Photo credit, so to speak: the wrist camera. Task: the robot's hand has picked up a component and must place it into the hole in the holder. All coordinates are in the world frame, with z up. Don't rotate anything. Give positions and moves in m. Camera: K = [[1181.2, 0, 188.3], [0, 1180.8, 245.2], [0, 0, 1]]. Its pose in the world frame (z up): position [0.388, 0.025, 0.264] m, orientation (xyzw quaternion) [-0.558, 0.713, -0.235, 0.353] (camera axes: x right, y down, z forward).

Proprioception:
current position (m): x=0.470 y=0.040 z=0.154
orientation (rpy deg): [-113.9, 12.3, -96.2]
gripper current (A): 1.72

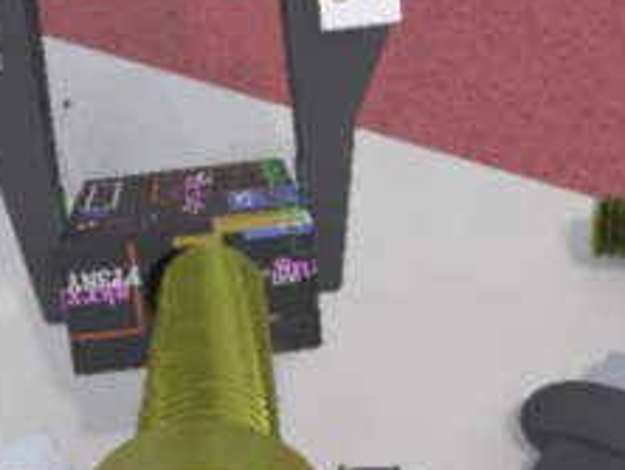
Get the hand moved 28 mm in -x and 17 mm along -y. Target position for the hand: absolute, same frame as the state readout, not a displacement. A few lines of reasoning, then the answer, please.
Now at x=0.470 y=0.040 z=0.154
Move by x=-0.028 y=-0.017 z=0.000
x: 0.470 - 0.028 = 0.442
y: 0.040 - 0.017 = 0.023
z: 0.154 + 0.000 = 0.154
Final answer: x=0.442 y=0.023 z=0.154
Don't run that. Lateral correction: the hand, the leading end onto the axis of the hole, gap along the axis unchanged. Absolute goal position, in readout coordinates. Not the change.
x=0.467 y=0.046 z=0.147
